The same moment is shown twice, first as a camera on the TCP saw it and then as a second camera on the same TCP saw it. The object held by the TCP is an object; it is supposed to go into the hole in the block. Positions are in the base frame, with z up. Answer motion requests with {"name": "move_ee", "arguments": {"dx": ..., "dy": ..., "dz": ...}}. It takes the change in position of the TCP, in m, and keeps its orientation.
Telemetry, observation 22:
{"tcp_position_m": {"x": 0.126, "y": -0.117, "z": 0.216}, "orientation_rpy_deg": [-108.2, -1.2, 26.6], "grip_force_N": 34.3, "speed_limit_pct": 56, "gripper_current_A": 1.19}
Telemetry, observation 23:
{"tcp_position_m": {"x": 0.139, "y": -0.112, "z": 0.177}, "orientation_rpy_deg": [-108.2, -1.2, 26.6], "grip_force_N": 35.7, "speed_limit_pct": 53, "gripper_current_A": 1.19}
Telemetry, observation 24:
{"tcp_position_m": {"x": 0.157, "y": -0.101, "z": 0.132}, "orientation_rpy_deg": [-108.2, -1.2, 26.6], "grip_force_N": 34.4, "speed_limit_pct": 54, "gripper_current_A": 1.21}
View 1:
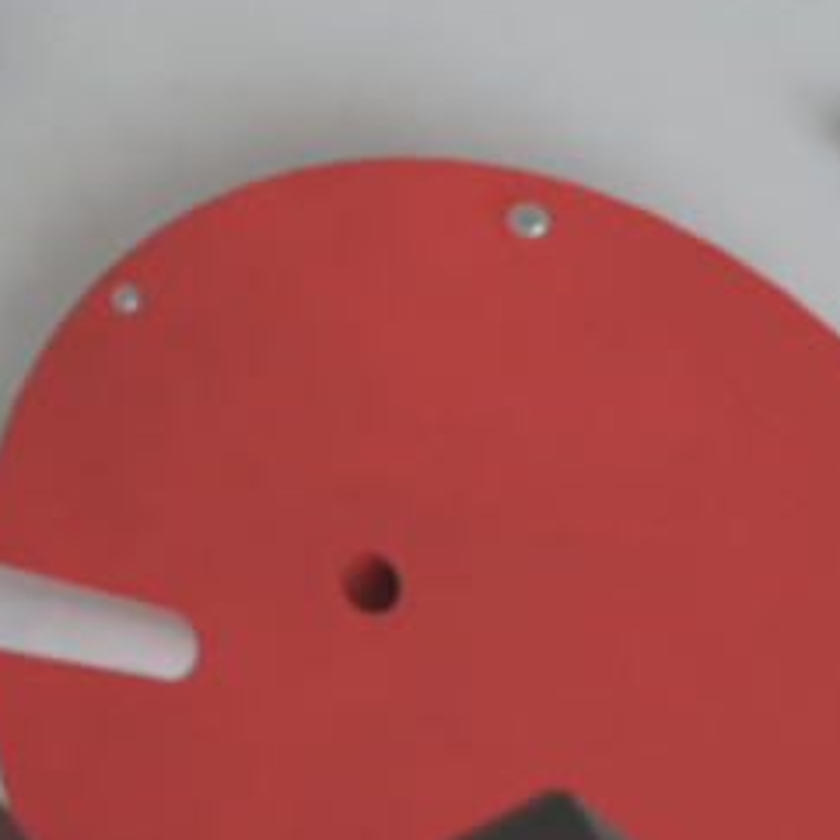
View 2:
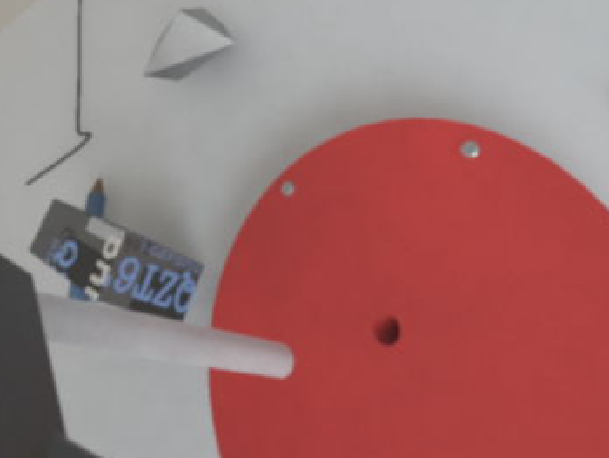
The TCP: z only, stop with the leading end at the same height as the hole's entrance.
{"name": "move_ee", "arguments": {"dx": 0.000, "dy": 0.000, "dz": -0.023}}
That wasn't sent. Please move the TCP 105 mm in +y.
{"name": "move_ee", "arguments": {"dx": 0.000, "dy": 0.105, "dz": 0.000}}
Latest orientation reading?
[-108.2, -1.2, 26.6]
